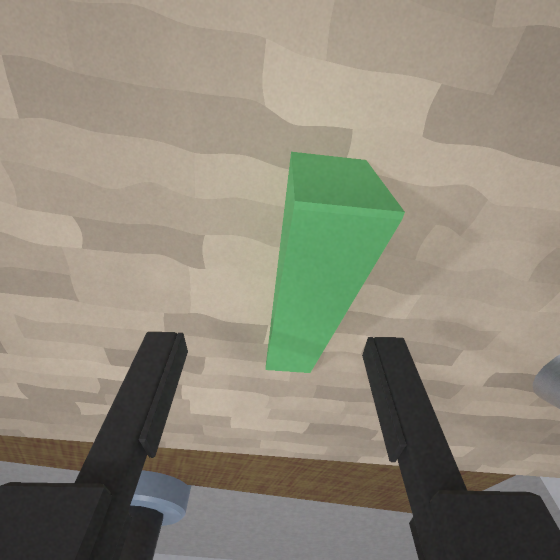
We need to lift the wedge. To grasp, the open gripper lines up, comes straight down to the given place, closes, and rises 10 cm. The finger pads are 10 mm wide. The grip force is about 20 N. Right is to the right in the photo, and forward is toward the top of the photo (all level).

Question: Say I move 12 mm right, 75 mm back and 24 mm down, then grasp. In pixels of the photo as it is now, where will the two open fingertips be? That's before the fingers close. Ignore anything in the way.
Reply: (243, 397) and (353, 399)

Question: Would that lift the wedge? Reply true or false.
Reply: false

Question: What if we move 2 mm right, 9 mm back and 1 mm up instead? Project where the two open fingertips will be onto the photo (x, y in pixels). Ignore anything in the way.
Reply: (195, 360) and (365, 364)

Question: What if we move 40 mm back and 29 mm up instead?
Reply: (187, 479) and (362, 483)

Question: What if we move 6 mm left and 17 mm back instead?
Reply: (178, 370) and (340, 374)

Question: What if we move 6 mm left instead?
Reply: (168, 341) and (346, 345)

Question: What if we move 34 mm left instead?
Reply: (87, 341) and (266, 345)

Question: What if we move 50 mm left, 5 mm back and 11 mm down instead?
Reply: (66, 326) and (226, 330)
